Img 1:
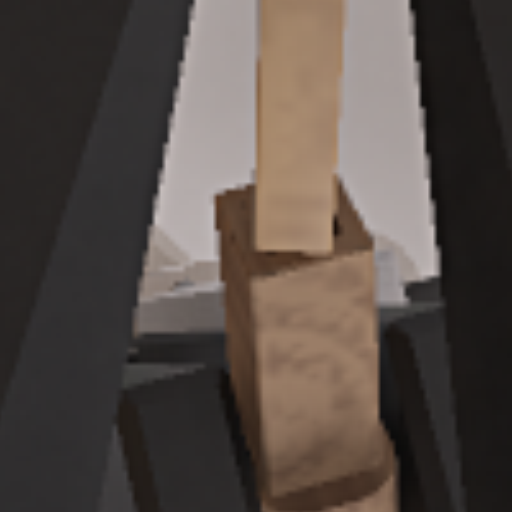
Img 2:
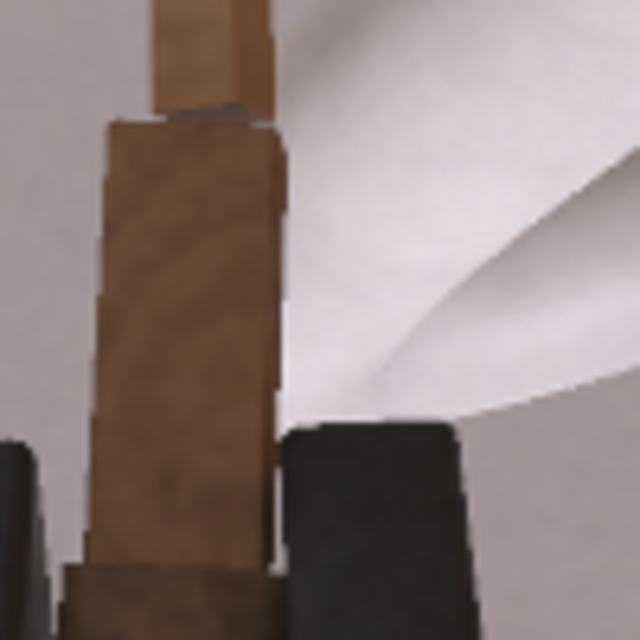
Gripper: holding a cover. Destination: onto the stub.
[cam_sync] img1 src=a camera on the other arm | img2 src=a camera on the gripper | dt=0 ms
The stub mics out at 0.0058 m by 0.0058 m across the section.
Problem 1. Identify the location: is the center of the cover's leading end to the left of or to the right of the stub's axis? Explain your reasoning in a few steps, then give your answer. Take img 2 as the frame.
Leading end at (199, 137), stub at (214, 116)
Gap along the axis ≈ 1.7 mm
Pushed straight on, it lands at (198, 109)
Its miss has a component of 15.7 px to the left
Scale that way ≈ 16.85 px/mm
Offset = 15.7 / 16.85 = 0.9 mm
Answer: Left
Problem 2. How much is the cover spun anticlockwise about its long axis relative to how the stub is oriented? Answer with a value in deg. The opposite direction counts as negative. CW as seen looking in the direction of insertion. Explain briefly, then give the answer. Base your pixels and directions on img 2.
Across its leading end, its midline runs from (116, 134) to (283, 139)
Matched to the stub, that would run from (124, 140) to (276, 133)
So it's rolled about 21° clockwise
Answer: -21
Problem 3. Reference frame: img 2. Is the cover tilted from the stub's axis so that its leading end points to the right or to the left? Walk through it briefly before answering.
Leading end at (199, 137)
20 mm back along its center line: (183, 484)
If it were straight, that would be at (209, 483)
The difference has a component of 25.9 px to the left
At about 17.59 px/mm, that's 25.9 / 17.59 = 1.5 mm
Its back end leans asin(1.5 / 20) = 4° that way, so its leading end points to the right
Answer: Right
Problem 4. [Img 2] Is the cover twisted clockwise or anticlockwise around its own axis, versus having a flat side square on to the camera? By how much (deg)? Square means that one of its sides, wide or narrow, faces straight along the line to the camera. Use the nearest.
Anticlockwise, 6 degrees
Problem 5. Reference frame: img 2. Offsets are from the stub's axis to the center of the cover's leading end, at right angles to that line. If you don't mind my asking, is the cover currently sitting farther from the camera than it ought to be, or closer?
closer
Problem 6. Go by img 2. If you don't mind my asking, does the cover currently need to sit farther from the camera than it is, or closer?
farther
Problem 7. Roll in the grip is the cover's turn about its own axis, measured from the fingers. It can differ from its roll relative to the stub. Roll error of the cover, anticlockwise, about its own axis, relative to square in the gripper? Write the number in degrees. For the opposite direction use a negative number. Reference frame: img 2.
3
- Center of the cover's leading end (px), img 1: (292, 218)
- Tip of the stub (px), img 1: (293, 223)
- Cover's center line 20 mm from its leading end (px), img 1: (303, 395)
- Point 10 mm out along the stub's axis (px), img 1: (289, 318)
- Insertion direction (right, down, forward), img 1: [-0.02, -0.82, -0.57]
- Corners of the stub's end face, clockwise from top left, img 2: (149, 113), (237, 102), (278, 119), (192, 131)
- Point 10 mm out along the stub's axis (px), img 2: (219, 284)
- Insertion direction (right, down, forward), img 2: [-0.03, -0.95, 0.31]
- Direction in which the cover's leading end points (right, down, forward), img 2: [0.04, -0.96, 0.29]
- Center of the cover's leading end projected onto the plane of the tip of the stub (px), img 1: (292, 201)
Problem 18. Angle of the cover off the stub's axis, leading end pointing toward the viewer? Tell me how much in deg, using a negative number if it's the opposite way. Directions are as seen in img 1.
1
